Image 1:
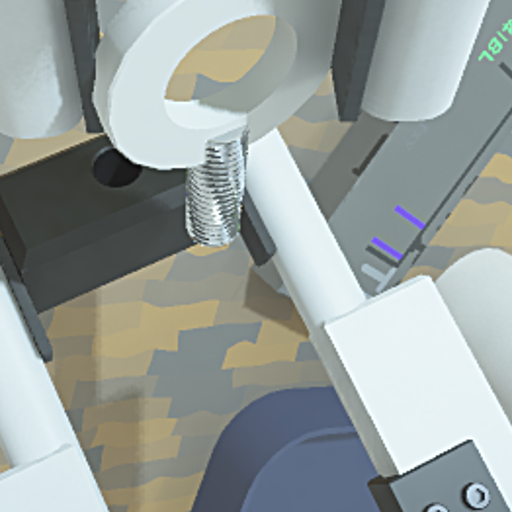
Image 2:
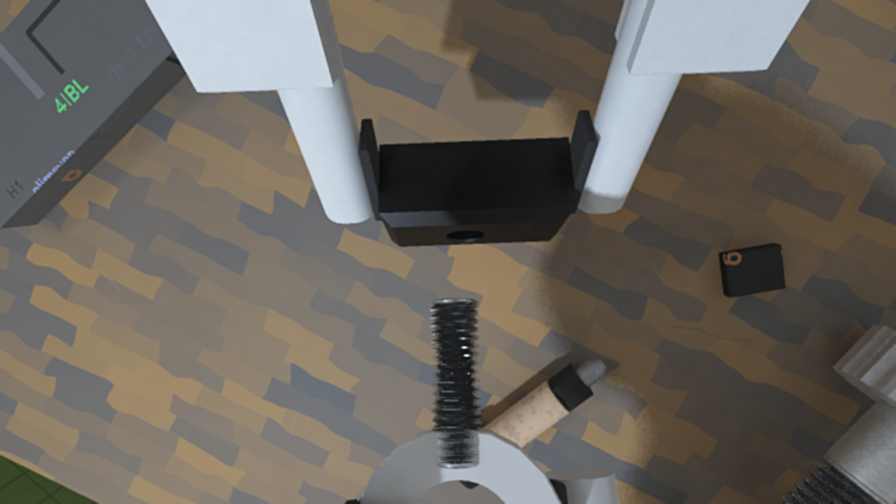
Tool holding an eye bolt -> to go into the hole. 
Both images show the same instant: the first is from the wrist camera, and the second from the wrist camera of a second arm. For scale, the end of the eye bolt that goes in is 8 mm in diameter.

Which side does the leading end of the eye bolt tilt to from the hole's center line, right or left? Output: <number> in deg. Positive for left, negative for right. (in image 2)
-1.0
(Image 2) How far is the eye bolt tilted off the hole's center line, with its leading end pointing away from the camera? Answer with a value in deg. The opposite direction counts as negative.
-0.8
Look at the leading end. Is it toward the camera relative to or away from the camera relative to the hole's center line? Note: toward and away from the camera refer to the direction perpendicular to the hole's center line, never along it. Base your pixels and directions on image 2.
toward
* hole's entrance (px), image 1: (116, 165)
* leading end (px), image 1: (212, 225)
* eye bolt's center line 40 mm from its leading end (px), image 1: (223, 25)
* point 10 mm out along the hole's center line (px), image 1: (112, 131)
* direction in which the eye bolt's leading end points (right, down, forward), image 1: [0.02, 0.55, 0.83]
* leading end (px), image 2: (454, 301)
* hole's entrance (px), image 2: (465, 236)
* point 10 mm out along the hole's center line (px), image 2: (467, 278)
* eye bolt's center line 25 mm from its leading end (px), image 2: (457, 469)
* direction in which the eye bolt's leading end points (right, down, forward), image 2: [-0.02, -0.97, 0.24]
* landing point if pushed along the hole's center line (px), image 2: (449, 188)
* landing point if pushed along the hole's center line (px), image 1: (210, 289)
